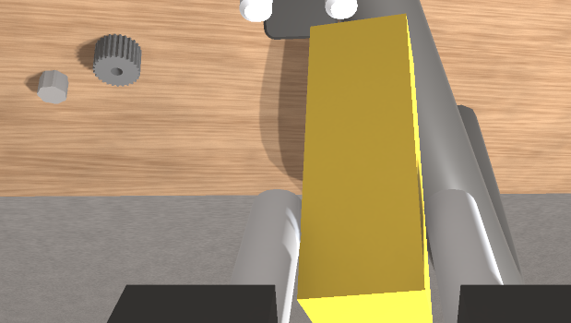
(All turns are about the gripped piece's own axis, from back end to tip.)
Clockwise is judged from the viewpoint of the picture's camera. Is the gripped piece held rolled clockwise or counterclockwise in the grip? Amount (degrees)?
counterclockwise, 10 degrees
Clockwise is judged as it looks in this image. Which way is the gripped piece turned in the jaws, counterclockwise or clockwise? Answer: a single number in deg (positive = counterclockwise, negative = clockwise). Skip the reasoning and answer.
10
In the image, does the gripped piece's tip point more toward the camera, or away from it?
away
